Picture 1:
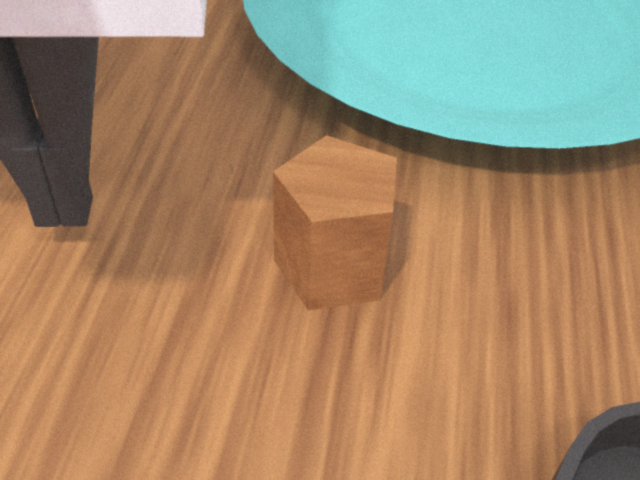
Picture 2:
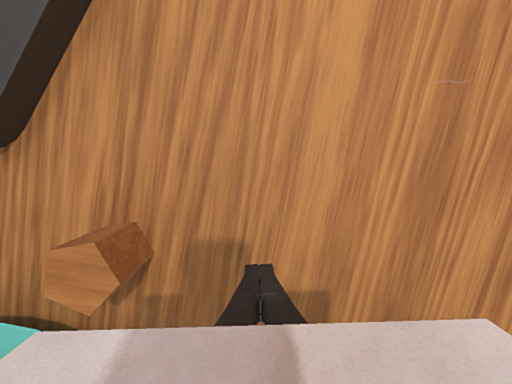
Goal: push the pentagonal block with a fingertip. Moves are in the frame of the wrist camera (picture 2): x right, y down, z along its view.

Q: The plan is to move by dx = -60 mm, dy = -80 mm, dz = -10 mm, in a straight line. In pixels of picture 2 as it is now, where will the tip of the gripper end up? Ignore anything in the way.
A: [149, 135]

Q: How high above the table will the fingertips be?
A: 13 mm

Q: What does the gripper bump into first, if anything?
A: Nothing

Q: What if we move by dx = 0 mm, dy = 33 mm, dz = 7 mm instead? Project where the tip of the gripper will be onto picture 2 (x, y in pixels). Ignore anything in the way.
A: [259, 324]
